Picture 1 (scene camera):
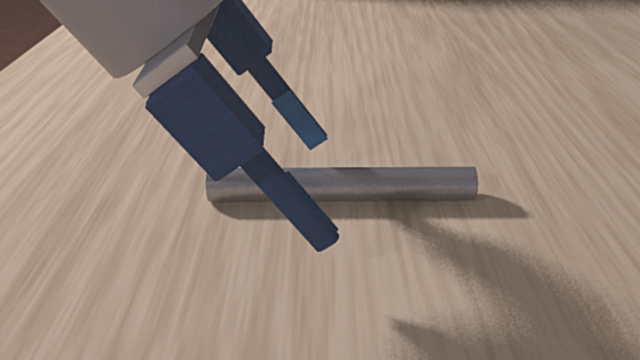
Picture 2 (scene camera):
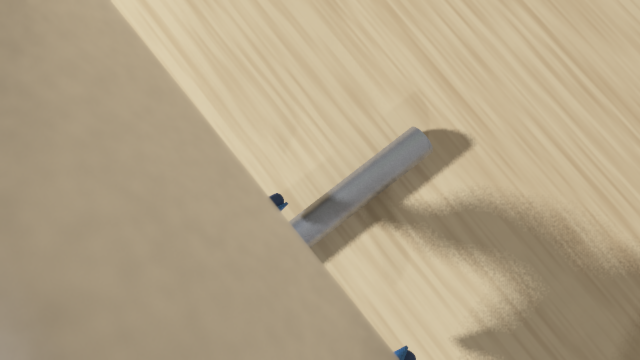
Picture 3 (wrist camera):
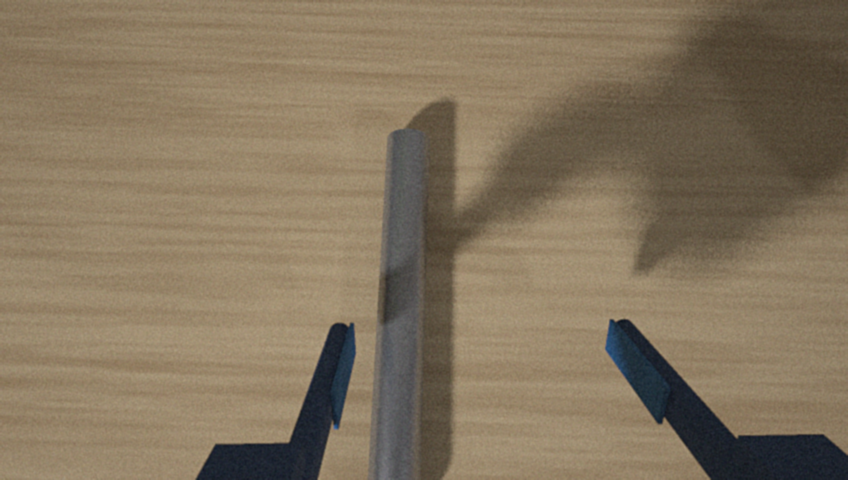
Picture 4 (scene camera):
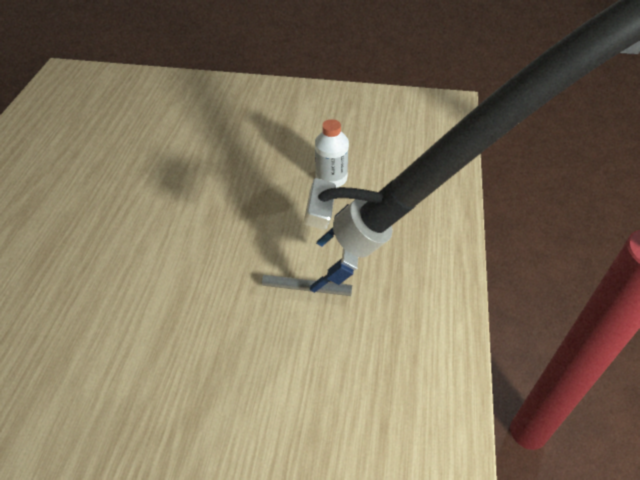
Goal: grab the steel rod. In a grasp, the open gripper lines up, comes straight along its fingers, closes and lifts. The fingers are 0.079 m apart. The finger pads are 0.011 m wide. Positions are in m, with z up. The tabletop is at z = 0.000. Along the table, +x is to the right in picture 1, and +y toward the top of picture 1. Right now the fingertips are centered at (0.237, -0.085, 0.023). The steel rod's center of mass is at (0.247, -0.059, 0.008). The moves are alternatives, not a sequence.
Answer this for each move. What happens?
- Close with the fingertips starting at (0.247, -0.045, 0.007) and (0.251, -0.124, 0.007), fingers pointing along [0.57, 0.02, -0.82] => It's held firmly, and lifts cleanly.
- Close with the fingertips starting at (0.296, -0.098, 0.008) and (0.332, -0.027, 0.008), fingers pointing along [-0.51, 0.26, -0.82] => It slips out as the fingers close.
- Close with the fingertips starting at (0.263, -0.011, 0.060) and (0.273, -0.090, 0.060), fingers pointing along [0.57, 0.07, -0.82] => The fingers miss it, and close on air.
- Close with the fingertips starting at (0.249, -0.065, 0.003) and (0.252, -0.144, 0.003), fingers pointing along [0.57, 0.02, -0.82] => A finger hits the steel rod on the way in.
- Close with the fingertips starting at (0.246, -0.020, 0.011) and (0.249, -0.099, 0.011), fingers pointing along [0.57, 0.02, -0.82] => It's held firmly, and lifts cleanly.
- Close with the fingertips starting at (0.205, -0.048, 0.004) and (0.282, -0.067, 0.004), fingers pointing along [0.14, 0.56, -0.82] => A finger hits the steel rod on the way in.
